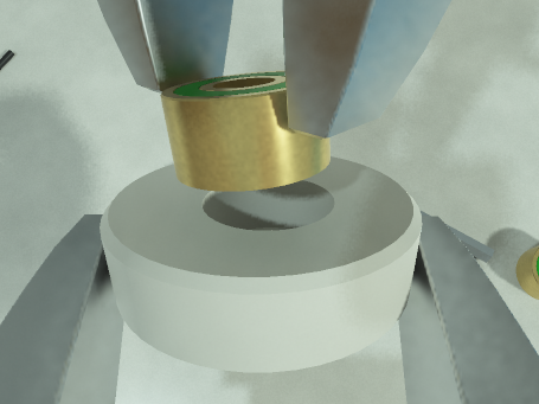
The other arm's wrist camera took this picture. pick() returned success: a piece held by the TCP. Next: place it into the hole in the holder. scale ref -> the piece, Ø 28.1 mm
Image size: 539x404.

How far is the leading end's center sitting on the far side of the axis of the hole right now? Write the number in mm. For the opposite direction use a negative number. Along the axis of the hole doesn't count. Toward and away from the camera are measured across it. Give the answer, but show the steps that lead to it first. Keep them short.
Leading end at [253, 163], hole at [268, 200]
Gap along the axis ≈ 11.9 mm
Pushed straight in, it lands at [255, 221]
Its miss has a component of 21.2 px to the near side
Scale that way ≈ 2.05 px/mm
Offset = 21.2 / 2.05 = 10.3 mm
=> -10.3

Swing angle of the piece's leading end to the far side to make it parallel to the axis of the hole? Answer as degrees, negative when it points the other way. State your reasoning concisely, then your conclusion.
If it were straight, the piece would be seen about 71° from end-on
It's seen about 73° from end-on
Its rear end leans 73 - 71 = 2° to the far side, so its leading end points to the near side
=> +2

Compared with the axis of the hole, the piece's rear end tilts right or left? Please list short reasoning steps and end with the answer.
Leading end at [253, 163]
10 mm back along its center line: [246, 107]
If it were straight, that would be at [251, 107]
The difference has a component of 4.5 px left
At about 5.82 px/mm, that's 4.5 / 5.82 = 0.8 mm
Its rear end leans asin(0.8 / 10) = 5° that way, so its leading end points right
=> Left

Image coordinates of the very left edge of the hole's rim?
[202, 201]

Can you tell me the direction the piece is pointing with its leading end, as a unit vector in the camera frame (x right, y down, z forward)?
[0.09, 0.87, 0.48]

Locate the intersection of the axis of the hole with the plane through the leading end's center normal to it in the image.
[267, 146]

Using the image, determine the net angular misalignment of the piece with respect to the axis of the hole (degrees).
5°
